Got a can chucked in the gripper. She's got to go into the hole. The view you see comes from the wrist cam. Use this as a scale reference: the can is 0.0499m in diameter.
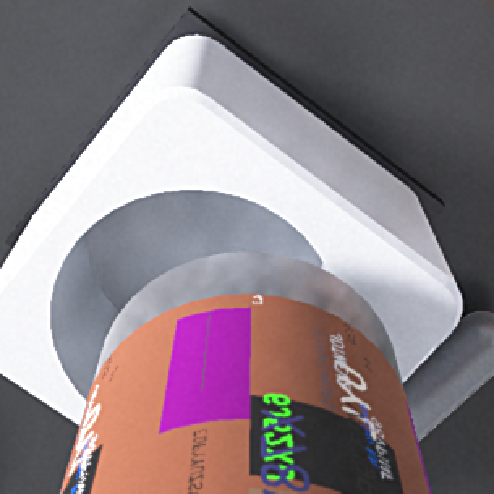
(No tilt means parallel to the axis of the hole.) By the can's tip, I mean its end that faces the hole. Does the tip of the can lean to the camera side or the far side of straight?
It leans to the camera side, by 2°.

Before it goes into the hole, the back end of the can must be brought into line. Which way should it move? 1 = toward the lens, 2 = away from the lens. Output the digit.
1

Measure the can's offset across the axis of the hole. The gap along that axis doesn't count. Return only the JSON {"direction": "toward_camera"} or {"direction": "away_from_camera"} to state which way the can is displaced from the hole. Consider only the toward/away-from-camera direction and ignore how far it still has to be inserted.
{"direction": "away_from_camera"}

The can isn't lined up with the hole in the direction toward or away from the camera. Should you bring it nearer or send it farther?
Nearer

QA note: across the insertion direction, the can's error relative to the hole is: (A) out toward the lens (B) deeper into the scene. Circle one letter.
B

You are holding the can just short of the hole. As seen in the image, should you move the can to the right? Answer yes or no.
No
